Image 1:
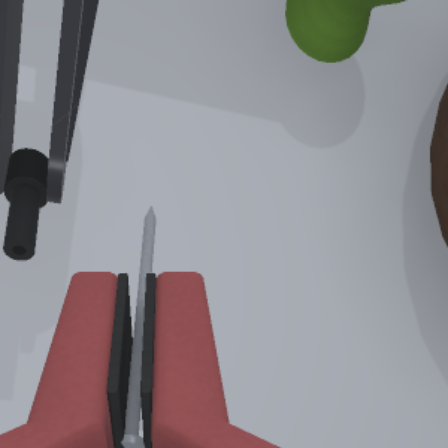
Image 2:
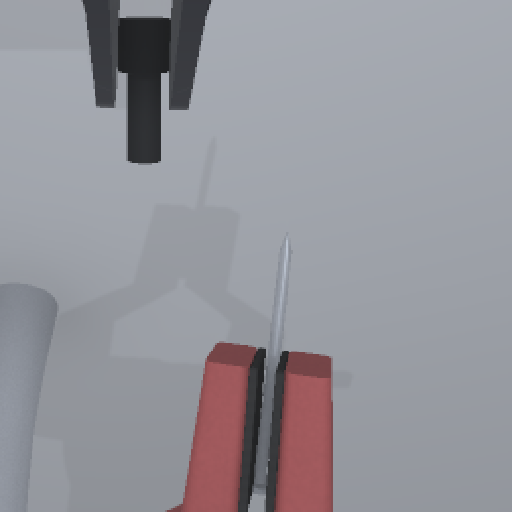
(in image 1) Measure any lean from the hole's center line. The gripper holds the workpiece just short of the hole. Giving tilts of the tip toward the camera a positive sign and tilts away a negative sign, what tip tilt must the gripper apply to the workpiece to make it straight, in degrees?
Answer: -3°
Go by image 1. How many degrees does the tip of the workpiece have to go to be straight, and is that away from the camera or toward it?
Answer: 3°, away from the camera
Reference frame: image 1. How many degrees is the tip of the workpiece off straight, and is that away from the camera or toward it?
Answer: 3°, toward the camera
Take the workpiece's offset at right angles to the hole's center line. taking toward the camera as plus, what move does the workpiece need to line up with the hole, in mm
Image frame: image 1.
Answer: -19.8 mm
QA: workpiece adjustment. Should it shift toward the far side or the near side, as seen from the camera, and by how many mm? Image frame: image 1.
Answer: Far side, 19.8 mm
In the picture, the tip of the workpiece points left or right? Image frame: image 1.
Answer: right
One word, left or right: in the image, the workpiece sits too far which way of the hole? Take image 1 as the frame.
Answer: right
